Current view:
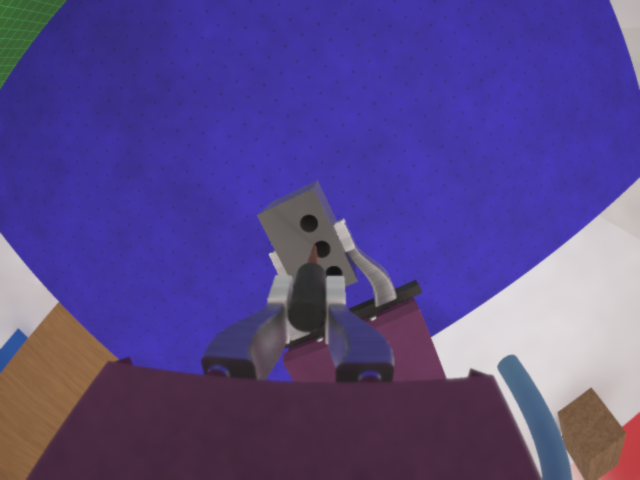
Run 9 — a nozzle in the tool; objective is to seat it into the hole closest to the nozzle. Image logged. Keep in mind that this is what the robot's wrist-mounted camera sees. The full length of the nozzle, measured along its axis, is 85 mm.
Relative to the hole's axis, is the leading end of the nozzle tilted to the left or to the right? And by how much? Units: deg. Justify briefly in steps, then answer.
Leading end at (314, 246)
50 mm back along its center line: (310, 278)
If it were straight, that would be at (308, 278)
The difference has a component of 2.5 px to the right
At about 2.39 px/mm, that's 2.5 / 2.39 = 1.0 mm
Its tail end leans asin(1.0 / 50) = 1° that way, so its leading end points to the left
Final answer: left, 1 degree
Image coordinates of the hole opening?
(321, 249)
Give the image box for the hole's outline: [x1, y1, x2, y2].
[312, 240, 330, 257]
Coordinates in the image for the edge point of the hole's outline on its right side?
(330, 250)
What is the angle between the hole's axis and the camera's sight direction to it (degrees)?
17 degrees
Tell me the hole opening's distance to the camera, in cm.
19.6 cm
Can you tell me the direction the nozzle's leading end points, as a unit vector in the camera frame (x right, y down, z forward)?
[0.02, -0.26, 0.97]
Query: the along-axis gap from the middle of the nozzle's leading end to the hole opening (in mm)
0.9 mm
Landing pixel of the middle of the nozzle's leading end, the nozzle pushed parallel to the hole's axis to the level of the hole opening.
(314, 245)
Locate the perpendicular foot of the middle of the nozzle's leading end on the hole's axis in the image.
(321, 249)
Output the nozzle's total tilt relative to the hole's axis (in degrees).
1 degree
